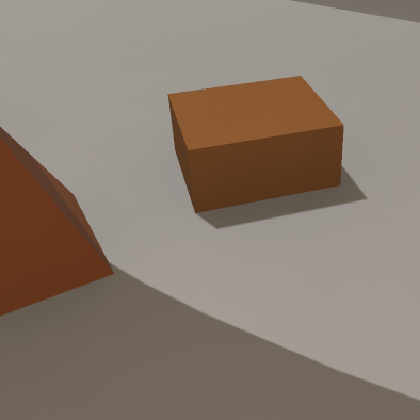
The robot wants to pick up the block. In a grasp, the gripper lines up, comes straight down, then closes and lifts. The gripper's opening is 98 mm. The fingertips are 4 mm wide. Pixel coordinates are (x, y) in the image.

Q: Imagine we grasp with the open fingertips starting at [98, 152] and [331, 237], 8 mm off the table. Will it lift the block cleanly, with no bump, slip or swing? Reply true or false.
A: false
